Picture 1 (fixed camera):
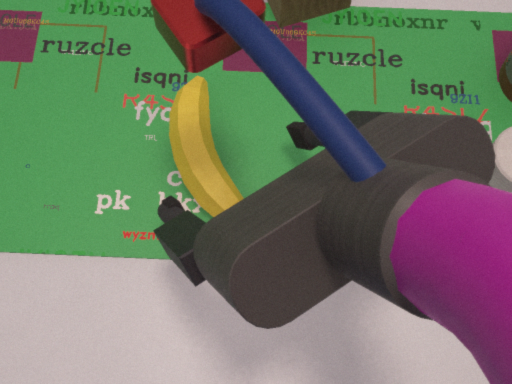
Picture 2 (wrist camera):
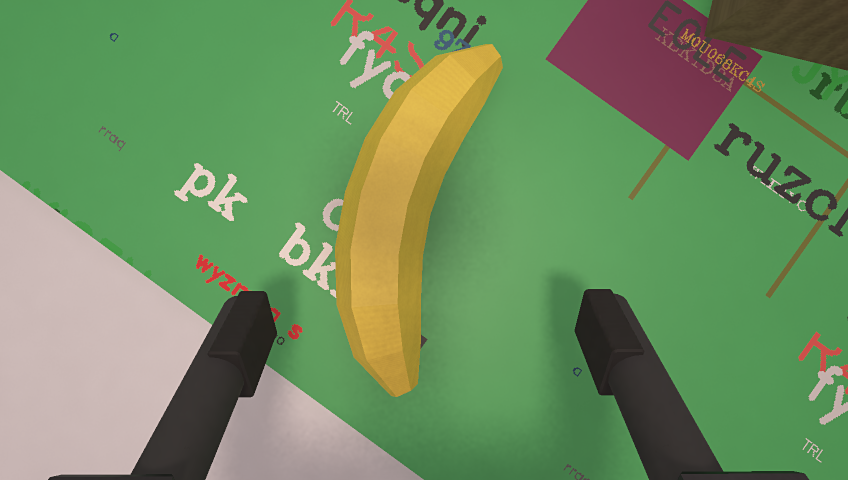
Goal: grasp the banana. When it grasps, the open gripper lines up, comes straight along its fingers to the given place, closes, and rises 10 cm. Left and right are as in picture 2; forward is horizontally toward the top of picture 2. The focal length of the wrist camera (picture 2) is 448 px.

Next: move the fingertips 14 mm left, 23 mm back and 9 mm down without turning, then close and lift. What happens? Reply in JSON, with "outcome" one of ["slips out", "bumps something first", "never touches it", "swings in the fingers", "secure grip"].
{"outcome": "never touches it"}

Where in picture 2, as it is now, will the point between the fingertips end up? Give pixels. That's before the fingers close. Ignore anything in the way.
(382, 379)

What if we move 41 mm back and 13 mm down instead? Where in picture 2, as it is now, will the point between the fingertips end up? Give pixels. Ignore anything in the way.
(425, 433)

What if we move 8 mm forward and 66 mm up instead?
(425, 320)
